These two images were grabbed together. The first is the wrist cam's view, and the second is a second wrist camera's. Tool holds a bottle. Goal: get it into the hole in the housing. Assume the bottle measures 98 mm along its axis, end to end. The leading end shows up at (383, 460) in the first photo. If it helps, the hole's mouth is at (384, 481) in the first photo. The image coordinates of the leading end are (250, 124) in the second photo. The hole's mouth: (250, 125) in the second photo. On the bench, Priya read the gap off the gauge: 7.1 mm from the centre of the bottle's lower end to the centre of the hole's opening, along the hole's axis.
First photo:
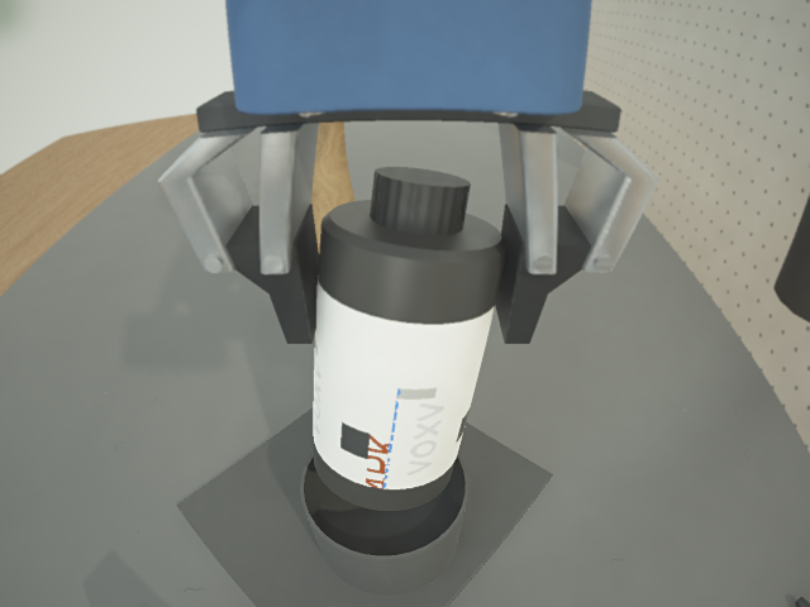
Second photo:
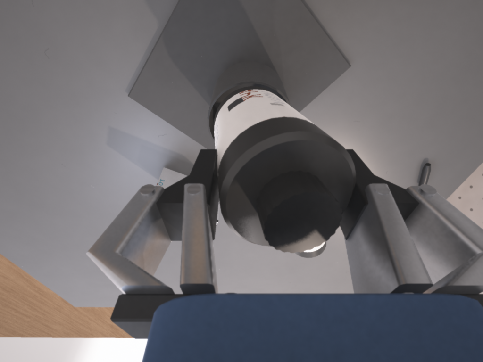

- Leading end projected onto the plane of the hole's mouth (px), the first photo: (383, 471)
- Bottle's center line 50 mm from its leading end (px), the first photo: (399, 340)
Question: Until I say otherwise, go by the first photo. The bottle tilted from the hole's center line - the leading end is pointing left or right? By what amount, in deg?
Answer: Left, 8 deg
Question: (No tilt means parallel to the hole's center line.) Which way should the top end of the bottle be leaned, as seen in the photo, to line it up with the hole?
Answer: Left
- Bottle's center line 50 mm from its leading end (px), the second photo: (267, 156)
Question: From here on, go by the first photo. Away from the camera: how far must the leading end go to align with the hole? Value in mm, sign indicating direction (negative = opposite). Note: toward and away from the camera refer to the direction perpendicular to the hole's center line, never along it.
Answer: -5
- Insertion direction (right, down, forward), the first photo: [0.00, 0.80, 0.60]
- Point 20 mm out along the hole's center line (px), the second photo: (251, 141)
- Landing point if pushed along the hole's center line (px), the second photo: (250, 119)
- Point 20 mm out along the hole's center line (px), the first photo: (381, 451)
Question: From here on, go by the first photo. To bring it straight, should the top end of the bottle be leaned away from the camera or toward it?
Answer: Lean it 11 degrees toward the camera.
